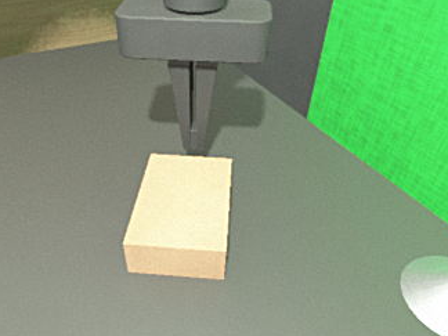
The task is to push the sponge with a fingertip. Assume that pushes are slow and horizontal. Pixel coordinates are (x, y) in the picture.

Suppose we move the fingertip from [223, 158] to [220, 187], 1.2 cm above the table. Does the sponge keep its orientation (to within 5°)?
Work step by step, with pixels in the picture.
In the picture, it goes mostly down.
The center of mass is at [184, 210].
The push's line passes right of the center of mass.
Pushing down, right of the center of mass, turns it clockwise.
Answer: No
